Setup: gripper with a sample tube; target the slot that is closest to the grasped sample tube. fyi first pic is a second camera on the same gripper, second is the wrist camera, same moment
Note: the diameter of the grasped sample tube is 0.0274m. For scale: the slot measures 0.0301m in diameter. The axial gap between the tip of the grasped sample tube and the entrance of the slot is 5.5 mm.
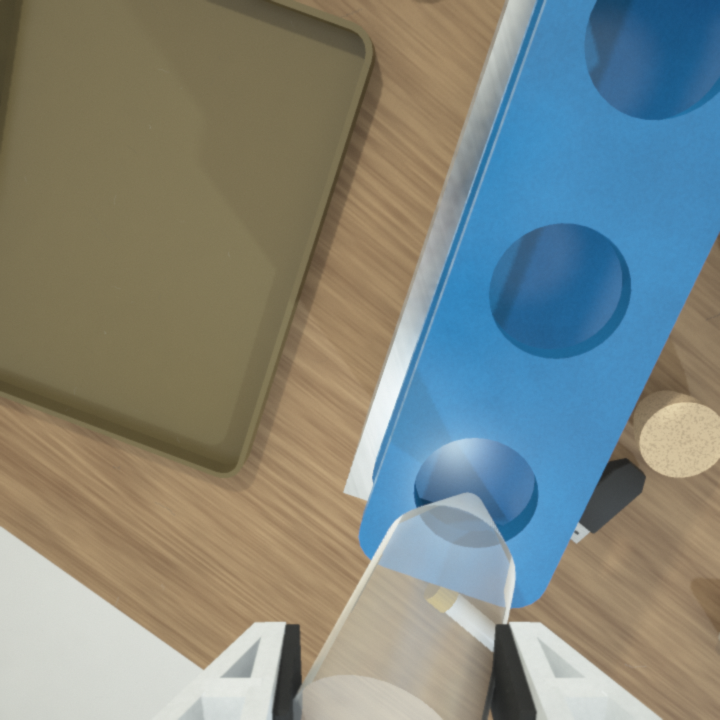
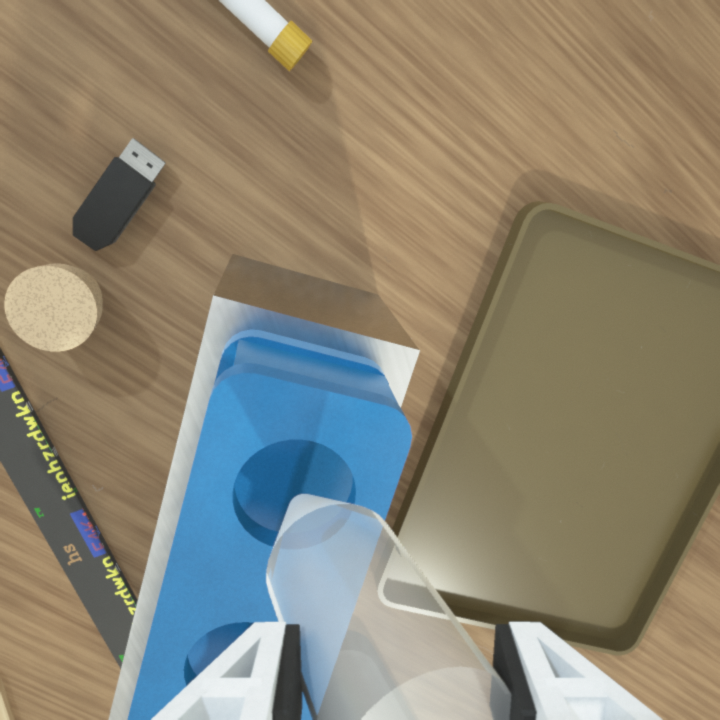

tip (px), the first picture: [469, 505]
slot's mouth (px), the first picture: [475, 494]
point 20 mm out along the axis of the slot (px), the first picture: [479, 540]
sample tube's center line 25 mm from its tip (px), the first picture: [446, 566]
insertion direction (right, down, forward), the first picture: [0.12, -0.30, 0.95]
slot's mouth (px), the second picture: [294, 495]
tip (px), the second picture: [302, 506]
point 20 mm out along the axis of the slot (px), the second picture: [297, 541]
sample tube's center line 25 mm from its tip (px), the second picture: [333, 566]
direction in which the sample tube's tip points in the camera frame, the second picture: [-0.33, -0.27, 0.90]
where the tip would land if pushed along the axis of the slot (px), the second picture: [301, 495]
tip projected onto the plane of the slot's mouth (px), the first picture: [468, 494]
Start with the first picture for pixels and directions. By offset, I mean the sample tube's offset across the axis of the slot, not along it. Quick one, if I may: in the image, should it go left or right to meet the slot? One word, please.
right
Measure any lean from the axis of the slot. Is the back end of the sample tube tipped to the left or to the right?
left
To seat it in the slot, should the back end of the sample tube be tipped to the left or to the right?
right
